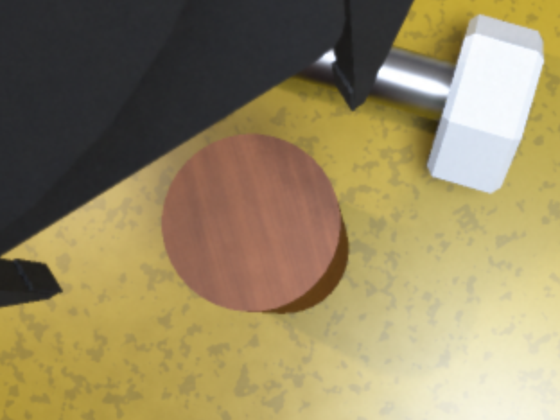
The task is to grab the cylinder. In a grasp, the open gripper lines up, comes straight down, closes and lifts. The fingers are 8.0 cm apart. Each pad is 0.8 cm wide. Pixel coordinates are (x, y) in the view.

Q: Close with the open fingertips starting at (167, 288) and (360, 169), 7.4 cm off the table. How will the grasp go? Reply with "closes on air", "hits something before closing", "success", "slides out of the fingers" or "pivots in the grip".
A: success
